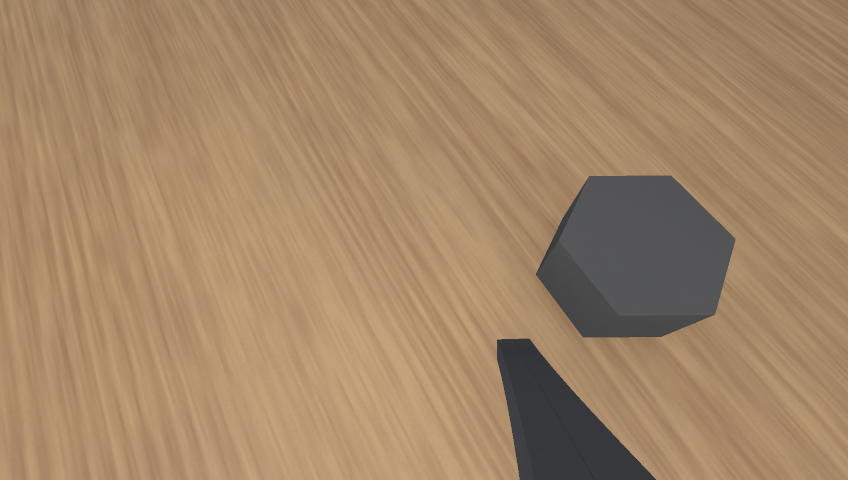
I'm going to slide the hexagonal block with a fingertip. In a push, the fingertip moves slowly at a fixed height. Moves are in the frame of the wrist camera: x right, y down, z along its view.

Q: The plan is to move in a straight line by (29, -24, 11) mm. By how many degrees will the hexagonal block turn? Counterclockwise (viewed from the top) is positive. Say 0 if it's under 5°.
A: -10
